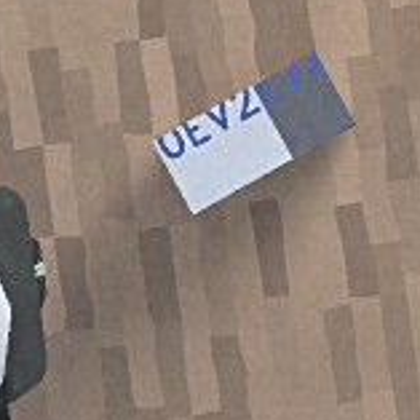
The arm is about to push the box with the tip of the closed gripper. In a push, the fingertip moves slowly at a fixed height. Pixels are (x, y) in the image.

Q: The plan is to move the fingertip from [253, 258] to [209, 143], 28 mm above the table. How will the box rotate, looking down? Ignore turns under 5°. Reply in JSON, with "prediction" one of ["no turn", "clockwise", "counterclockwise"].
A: {"prediction": "clockwise"}
